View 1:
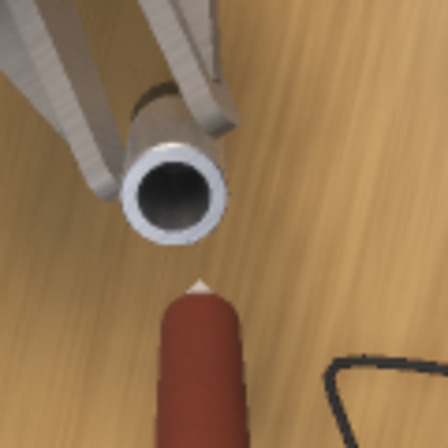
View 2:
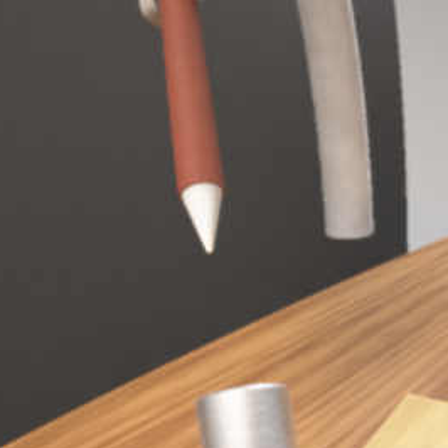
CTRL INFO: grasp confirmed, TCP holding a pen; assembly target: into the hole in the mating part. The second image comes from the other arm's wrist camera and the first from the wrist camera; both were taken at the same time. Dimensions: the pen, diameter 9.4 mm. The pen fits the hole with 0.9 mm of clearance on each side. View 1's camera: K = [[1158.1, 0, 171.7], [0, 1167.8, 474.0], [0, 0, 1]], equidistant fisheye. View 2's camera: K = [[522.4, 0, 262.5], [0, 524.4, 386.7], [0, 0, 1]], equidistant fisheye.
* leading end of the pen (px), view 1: (199, 284)
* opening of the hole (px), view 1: (173, 196)
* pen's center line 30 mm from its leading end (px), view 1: (201, 400)
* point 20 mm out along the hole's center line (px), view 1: (172, 247)
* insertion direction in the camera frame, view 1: [0.01, -0.55, 0.84]
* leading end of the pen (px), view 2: (209, 251)
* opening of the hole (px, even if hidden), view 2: (241, 393)
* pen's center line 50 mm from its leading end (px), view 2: (185, 61)
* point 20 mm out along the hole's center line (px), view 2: (225, 283)
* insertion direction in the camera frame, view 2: [0.16, 0.98, -0.14]
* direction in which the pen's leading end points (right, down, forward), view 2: [0.16, 0.98, -0.14]
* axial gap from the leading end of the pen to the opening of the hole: 28.2 mm
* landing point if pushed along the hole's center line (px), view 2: (231, 398)
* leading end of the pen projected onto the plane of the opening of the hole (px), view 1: (198, 208)
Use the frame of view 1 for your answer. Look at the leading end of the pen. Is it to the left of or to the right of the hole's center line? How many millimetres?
right, 3.6 mm
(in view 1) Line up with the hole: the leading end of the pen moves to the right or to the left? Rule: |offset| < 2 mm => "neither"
left
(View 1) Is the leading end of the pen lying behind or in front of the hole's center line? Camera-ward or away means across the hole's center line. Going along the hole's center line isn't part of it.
behind
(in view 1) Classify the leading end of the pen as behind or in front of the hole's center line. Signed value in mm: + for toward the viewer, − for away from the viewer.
-1.8
